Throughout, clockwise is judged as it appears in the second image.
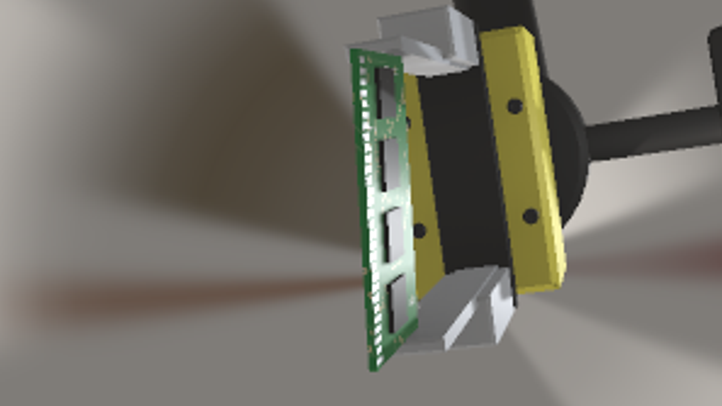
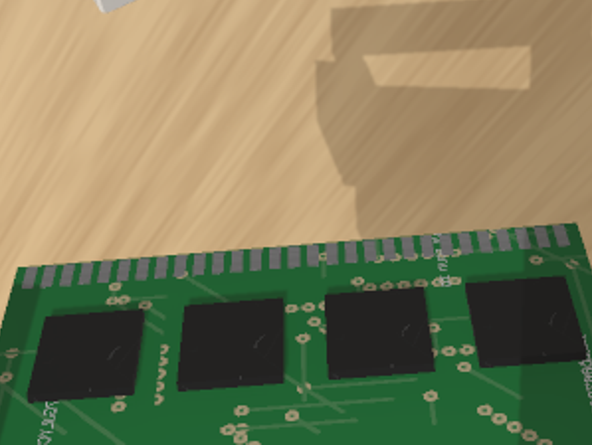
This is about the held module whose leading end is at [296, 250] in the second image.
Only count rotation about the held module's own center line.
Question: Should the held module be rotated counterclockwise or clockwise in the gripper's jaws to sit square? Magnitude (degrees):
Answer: Clockwise, 5°
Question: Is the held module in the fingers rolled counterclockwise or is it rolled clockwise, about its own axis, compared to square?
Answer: Counterclockwise
